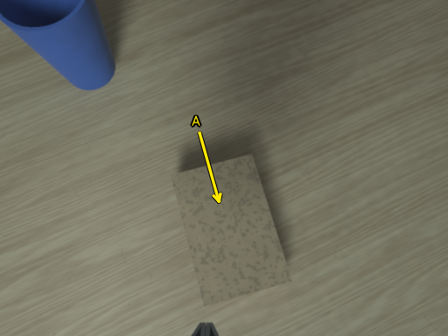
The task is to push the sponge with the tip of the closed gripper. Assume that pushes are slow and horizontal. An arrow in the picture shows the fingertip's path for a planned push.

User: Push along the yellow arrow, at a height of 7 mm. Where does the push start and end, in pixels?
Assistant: From (199, 132) to (218, 201)

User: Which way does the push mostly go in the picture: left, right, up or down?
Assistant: down

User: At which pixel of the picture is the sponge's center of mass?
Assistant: (228, 228)

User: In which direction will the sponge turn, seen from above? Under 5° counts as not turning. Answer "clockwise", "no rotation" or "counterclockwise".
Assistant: no rotation
